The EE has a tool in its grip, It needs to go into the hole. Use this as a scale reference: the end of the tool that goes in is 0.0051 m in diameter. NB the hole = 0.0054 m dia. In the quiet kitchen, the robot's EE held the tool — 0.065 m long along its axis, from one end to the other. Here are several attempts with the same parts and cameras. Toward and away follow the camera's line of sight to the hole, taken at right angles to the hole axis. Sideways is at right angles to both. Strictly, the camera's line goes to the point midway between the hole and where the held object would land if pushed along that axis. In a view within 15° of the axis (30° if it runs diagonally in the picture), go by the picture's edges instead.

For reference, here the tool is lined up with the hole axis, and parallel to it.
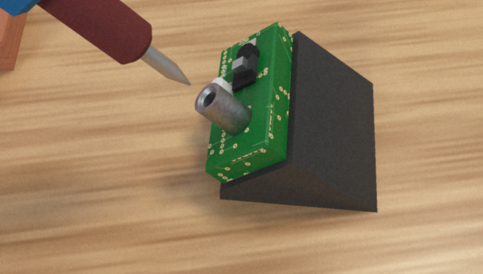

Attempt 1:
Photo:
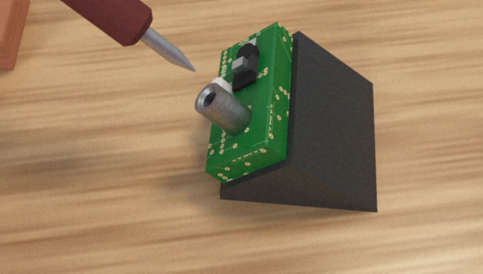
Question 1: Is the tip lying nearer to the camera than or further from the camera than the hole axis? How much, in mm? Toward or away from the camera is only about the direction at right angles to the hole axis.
7.3 mm further
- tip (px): (195, 71)
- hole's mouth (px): (207, 97)
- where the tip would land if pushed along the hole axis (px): (205, 79)

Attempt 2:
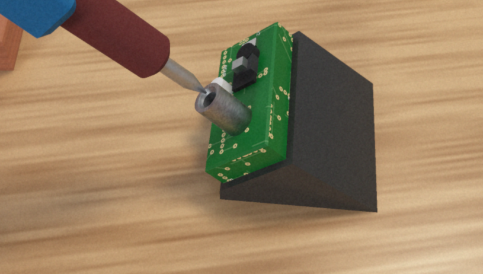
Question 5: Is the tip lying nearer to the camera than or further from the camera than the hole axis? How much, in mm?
1.3 mm further
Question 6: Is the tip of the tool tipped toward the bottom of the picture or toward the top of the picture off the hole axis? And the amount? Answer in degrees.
2 degrees up
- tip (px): (205, 92)
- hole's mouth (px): (207, 97)
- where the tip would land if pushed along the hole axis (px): (207, 93)

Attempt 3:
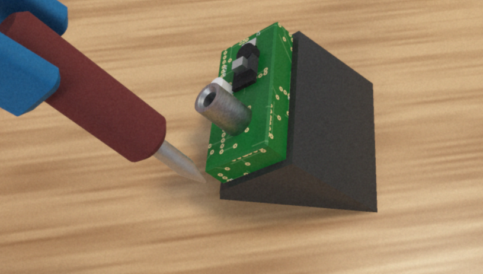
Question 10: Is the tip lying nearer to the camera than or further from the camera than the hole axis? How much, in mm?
27.3 mm nearer
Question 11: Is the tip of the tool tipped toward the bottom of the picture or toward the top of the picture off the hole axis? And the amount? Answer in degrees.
3 degrees down
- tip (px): (205, 182)
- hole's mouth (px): (207, 97)
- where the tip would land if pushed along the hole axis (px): (210, 185)

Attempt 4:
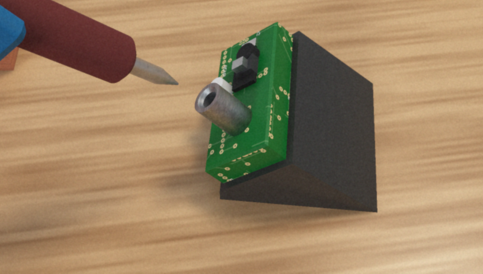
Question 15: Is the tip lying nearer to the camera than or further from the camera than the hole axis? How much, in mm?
1.5 mm further
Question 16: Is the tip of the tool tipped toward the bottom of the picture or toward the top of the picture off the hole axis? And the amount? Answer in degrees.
11 degrees up
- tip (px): (177, 84)
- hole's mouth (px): (207, 97)
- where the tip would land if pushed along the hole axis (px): (201, 101)

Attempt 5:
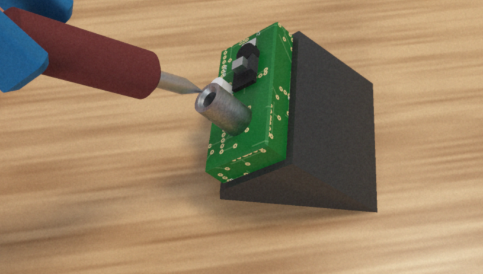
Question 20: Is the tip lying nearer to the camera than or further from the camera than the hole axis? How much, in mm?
1.3 mm further
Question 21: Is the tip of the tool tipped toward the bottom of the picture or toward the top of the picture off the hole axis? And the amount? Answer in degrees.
16 degrees up
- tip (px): (201, 91)
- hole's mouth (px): (207, 97)
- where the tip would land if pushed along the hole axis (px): (206, 94)

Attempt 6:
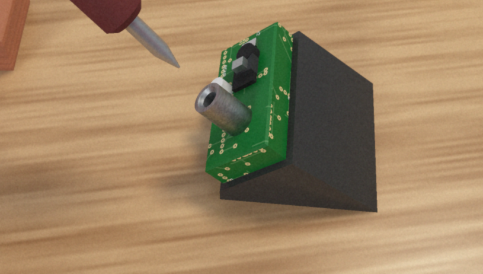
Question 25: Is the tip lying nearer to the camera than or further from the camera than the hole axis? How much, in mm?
2.3 mm nearer
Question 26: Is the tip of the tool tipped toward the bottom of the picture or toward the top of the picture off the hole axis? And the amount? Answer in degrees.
6 degrees down
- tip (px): (179, 67)
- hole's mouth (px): (207, 97)
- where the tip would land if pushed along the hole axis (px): (214, 94)

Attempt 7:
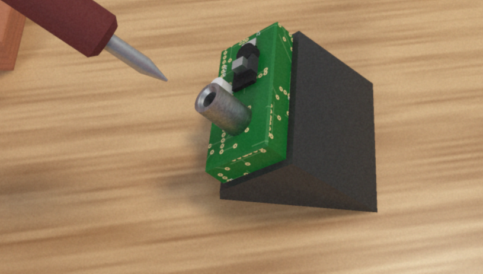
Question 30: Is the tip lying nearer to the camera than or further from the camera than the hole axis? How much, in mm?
2.6 mm nearer
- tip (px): (167, 80)
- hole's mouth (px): (207, 97)
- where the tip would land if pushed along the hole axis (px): (204, 108)
